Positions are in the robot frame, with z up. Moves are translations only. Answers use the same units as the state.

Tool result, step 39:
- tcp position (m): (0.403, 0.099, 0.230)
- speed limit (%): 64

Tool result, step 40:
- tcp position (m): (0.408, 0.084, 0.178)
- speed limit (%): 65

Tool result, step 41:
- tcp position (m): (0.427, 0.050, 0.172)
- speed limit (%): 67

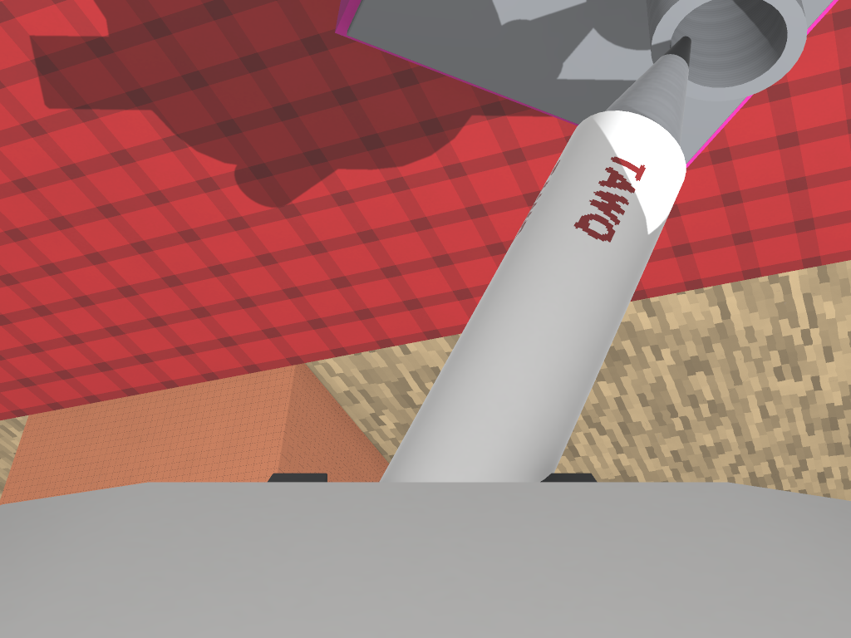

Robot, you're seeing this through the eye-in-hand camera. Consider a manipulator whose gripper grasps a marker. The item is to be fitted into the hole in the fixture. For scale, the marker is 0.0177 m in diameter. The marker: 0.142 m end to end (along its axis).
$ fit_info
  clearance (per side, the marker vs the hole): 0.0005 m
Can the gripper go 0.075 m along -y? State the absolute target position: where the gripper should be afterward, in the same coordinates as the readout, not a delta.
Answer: (0.427, -0.025, 0.172)

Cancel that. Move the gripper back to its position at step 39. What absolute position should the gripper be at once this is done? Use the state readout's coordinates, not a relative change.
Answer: (0.403, 0.099, 0.230)
